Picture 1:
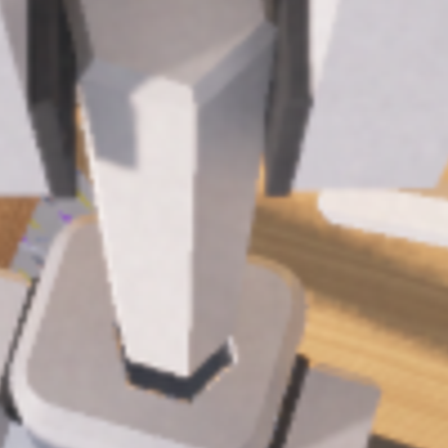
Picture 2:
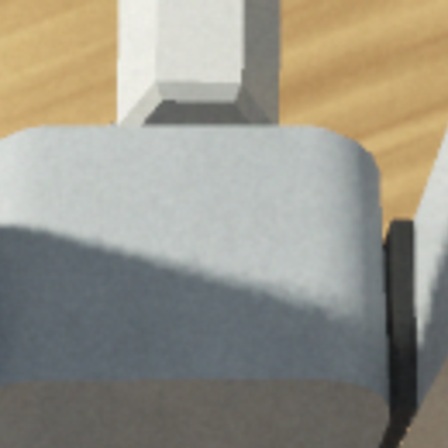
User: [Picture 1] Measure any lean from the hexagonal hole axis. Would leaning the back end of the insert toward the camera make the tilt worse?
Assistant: Yes
